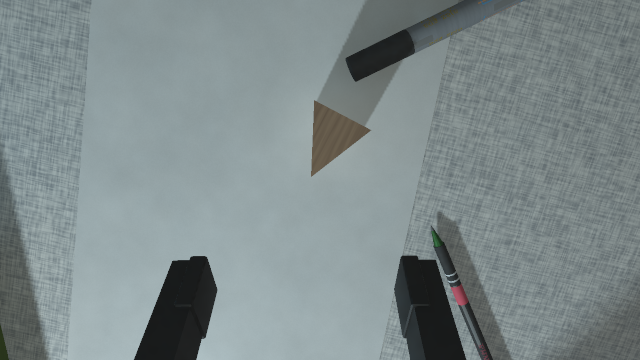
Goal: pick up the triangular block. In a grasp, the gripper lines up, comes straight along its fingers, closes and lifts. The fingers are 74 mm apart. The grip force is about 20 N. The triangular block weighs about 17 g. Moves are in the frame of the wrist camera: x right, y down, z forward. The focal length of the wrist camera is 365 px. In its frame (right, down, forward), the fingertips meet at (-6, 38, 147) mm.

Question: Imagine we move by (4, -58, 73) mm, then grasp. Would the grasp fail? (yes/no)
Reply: no
